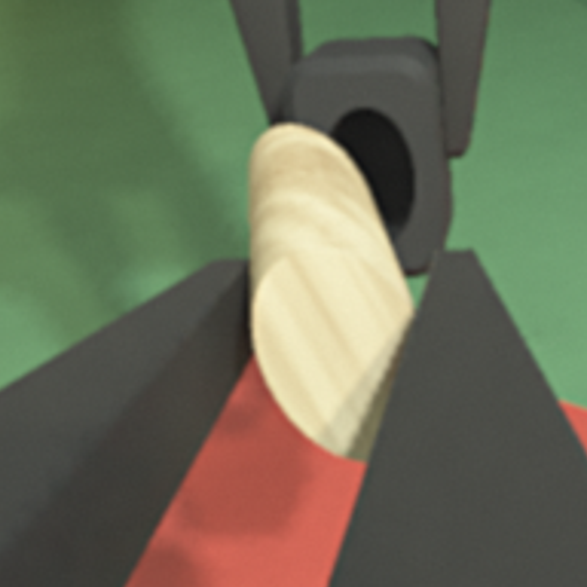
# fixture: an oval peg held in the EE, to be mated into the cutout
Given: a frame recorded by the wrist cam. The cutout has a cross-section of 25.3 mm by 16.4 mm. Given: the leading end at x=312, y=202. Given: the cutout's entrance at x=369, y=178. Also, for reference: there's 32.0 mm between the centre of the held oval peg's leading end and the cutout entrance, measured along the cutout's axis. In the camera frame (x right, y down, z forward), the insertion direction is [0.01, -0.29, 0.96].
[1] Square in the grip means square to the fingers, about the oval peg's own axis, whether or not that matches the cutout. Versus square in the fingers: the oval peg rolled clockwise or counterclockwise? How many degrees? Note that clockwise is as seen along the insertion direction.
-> 23.5° counterclockwise
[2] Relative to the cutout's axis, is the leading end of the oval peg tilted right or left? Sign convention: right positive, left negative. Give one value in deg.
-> -13.3
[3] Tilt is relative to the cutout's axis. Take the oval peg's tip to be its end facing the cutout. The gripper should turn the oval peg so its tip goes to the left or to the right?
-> So the tip goes to the right.
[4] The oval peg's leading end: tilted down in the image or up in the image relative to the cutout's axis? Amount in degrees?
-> 0.7° down
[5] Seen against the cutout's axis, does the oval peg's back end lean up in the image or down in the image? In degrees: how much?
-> 0.7° up
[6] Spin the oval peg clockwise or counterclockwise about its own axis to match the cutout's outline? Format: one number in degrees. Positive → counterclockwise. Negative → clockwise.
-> -23.5
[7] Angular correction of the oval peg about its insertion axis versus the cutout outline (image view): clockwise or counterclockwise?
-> clockwise
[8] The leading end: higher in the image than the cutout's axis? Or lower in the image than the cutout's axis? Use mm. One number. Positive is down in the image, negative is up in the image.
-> -4.2
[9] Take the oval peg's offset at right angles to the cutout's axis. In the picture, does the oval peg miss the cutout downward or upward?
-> It misses upward in the picture.
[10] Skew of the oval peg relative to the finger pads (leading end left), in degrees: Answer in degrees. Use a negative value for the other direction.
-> 13.3
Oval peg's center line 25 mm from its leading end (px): x=323, y=249
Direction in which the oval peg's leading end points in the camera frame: [-0.22, -0.27, 0.94]
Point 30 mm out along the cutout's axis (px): x=341, y=226
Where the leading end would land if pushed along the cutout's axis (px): x=346, y=154
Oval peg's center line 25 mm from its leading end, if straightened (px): x=278, y=252
